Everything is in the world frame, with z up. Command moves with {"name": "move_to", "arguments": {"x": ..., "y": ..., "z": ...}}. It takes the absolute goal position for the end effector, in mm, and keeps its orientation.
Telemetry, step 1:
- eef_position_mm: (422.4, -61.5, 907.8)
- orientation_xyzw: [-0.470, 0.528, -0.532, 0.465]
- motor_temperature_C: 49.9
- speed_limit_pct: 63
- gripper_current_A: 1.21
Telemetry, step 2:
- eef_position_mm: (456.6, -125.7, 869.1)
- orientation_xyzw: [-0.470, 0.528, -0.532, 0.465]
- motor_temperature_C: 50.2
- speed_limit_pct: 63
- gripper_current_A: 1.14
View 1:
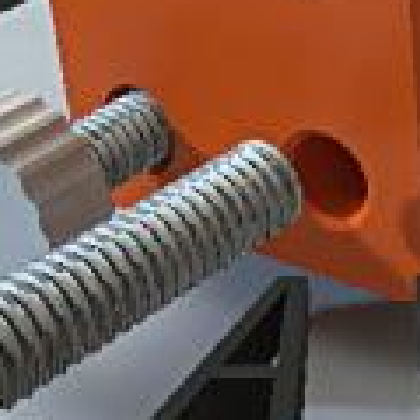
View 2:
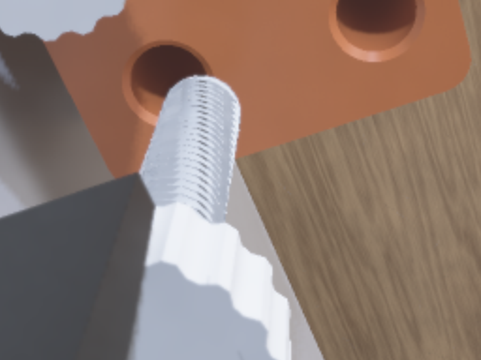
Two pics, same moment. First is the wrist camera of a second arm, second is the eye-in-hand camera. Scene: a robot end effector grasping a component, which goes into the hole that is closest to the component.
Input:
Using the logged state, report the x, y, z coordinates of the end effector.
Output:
(456.6, -125.7, 869.1)
